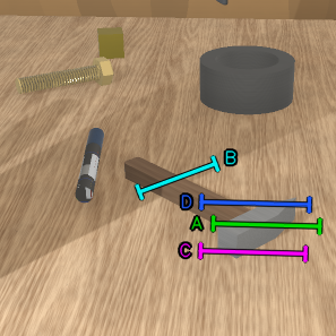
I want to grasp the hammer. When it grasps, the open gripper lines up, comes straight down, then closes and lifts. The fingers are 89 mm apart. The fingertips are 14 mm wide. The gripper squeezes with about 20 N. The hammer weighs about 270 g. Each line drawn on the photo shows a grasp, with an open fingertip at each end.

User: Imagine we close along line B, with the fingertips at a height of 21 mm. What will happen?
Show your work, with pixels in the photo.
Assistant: Open fingertips: [139, 192] and [215, 163]
Way in: clear.
Between the pads: nothing. They close 4 mm short of it.
Answer: The fingers miss it, and close on air.
